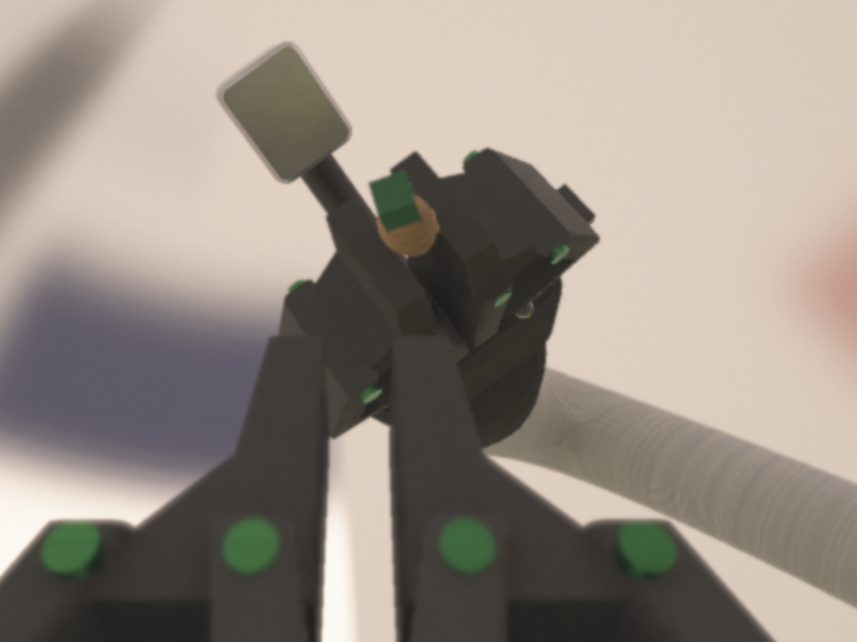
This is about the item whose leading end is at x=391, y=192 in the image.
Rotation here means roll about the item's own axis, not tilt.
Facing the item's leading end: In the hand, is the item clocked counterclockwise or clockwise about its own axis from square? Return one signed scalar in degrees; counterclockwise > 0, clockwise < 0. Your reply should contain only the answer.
-20
